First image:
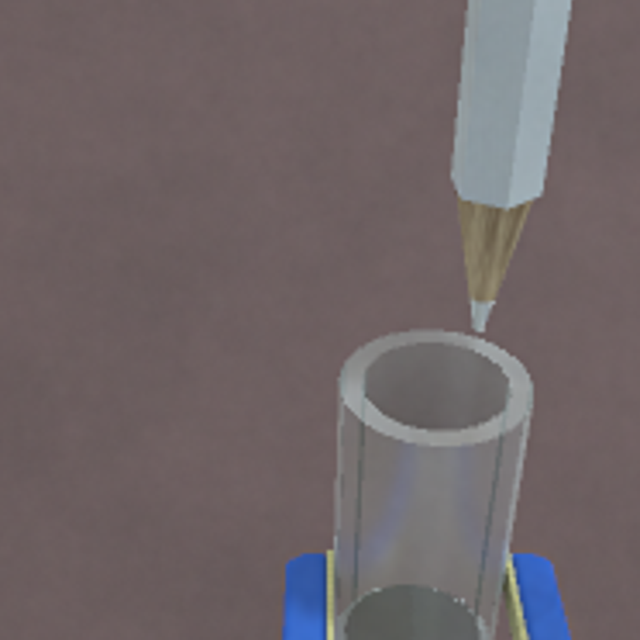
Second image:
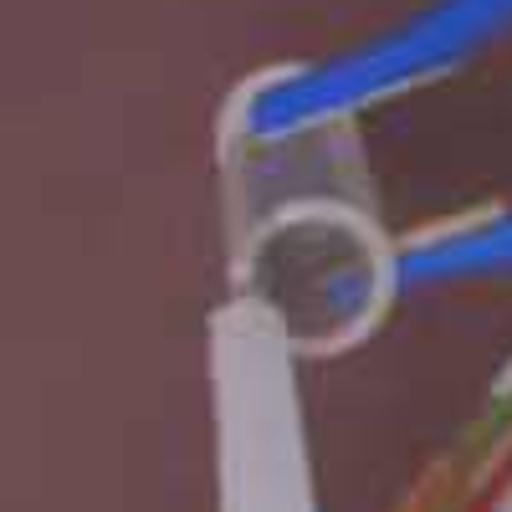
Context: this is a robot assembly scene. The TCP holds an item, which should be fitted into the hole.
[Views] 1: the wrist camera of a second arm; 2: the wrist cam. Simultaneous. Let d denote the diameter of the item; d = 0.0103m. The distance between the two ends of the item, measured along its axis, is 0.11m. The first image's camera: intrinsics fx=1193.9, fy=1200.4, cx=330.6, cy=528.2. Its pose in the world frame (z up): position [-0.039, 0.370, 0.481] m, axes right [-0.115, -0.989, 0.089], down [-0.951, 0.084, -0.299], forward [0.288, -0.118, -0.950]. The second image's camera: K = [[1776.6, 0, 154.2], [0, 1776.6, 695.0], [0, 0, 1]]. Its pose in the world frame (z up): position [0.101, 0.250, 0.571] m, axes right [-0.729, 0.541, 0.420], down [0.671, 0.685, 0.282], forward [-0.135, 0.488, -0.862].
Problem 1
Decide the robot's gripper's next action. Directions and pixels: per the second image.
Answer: Move the item 10 mm right and 3 mm away from the camera. Then slide it straight in.
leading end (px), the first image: (478, 329)
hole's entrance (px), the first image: (436, 384)
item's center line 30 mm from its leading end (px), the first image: (509, 80)
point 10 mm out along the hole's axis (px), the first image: (443, 310)
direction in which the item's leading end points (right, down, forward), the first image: [-0.02, 0.73, 0.68]
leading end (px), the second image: (240, 276)
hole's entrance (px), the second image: (312, 280)
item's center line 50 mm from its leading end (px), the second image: (260, 449)
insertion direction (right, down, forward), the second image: [0.00, -0.58, 0.82]
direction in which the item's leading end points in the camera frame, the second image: [0.00, -0.58, 0.82]
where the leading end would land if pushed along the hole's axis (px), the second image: (239, 270)
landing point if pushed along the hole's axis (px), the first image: (476, 343)
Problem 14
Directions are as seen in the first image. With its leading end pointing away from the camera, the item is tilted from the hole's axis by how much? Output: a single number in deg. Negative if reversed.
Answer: 0
